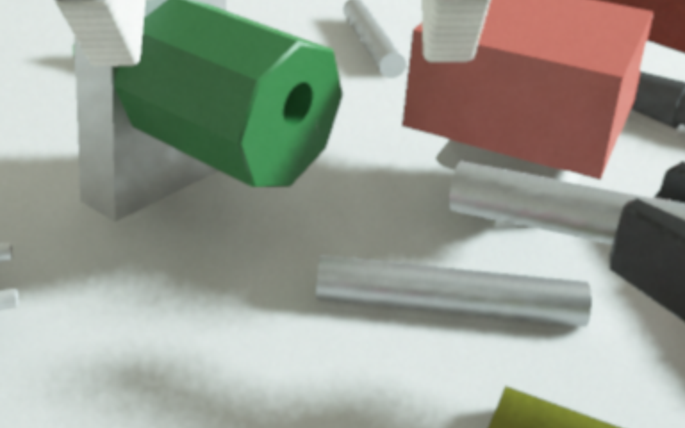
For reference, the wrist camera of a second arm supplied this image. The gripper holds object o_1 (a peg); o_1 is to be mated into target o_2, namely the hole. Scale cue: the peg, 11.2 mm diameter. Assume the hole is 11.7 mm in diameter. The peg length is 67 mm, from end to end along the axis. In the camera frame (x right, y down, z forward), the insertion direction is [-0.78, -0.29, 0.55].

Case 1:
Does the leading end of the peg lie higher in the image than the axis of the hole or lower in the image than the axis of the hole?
lower
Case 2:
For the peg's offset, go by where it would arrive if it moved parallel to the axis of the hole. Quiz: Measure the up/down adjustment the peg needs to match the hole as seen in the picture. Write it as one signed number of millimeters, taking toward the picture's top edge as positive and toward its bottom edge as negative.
+3.2 mm
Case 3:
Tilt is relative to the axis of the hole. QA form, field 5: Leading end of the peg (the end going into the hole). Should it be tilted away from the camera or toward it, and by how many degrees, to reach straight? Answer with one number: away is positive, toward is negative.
10°
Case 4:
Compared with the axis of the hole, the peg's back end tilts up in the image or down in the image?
up
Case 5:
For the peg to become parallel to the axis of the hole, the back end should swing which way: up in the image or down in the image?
down
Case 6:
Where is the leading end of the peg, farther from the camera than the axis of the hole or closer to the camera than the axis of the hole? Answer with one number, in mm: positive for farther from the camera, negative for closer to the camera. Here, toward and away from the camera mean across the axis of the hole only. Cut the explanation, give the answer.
1.4
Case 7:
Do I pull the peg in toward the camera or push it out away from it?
Pull it in toward the camera, 1.4 mm.
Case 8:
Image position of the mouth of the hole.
(298,104)
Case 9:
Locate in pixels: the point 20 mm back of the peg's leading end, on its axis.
(546,204)
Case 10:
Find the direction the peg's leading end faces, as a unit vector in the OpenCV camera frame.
[-0.91, -0.14, 0.39]
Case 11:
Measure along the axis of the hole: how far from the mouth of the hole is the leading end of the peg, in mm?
47.4 mm
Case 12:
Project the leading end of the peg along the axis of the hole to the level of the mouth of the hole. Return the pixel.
(296,117)
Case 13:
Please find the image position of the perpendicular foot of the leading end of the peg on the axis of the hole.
(460,171)
